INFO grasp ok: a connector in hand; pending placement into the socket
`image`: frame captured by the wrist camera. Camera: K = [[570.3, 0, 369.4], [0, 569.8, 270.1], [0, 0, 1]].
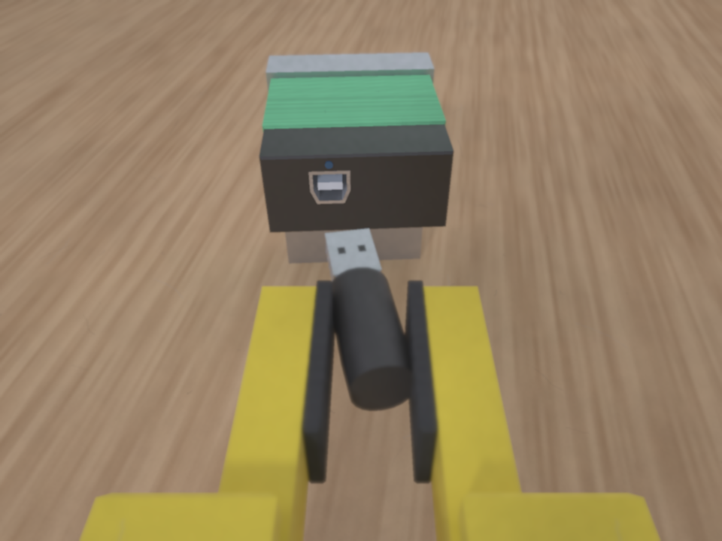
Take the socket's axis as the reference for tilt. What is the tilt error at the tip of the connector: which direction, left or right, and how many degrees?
Left, 7°
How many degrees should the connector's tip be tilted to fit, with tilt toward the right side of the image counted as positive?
7°
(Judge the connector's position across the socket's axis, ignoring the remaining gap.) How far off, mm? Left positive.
-3 mm
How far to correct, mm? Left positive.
3 mm
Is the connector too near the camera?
Yes
